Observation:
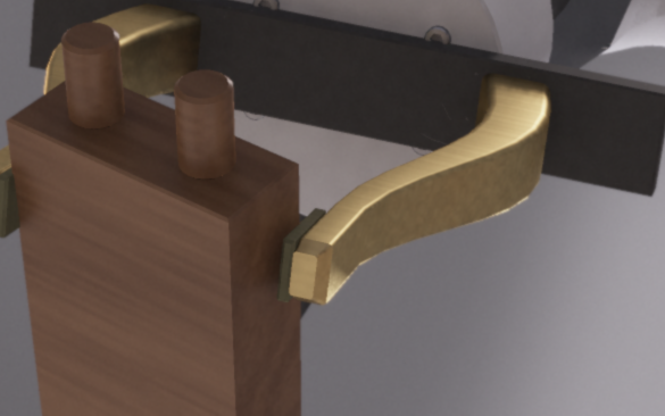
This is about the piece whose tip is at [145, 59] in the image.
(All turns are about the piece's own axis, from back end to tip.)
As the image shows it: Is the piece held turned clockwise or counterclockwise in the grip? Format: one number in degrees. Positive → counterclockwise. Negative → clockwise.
-16
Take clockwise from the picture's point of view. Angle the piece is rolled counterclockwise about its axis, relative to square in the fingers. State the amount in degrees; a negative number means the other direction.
-16
